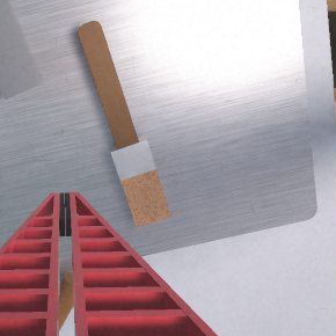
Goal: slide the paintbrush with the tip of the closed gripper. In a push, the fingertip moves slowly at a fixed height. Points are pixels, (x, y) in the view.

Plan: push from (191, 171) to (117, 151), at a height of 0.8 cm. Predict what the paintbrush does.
It slides, and turns clockwise by about 15° (seen from above).
